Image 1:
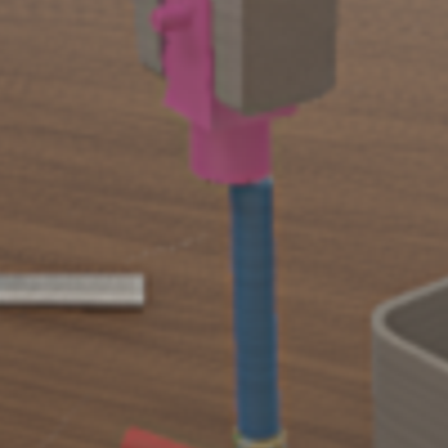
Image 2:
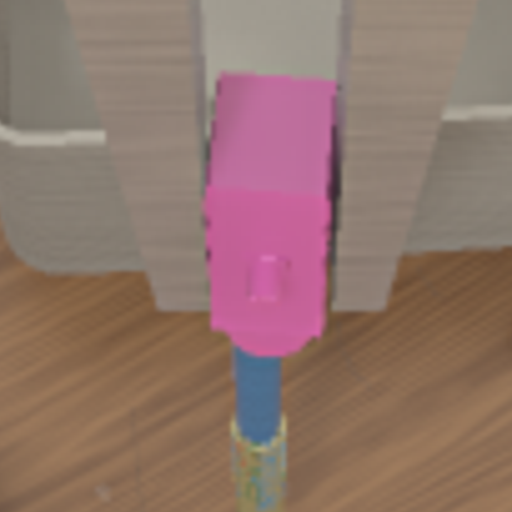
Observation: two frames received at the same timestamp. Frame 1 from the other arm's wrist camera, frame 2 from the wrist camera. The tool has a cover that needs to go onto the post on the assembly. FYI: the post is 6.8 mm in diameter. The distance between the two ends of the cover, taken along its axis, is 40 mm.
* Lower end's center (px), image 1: [231, 169]
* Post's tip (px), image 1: [250, 176]
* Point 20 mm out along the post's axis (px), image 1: [246, 52]
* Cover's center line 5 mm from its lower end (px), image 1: [230, 138]
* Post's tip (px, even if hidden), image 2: [256, 291]
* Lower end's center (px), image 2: [270, 315]
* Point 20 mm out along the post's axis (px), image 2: [255, 209]
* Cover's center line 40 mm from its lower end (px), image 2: [272, 132]
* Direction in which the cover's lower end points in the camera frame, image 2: [-0.01, 0.31, 0.95]
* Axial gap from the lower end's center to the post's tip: 3 mm
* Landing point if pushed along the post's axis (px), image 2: [270, 325]
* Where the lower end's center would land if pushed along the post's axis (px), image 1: [231, 187]
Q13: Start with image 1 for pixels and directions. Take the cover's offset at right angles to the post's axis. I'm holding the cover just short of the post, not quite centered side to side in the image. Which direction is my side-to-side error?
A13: Leftward.
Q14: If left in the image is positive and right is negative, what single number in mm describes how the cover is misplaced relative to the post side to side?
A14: +3 mm
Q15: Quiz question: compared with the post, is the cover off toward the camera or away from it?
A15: Toward it
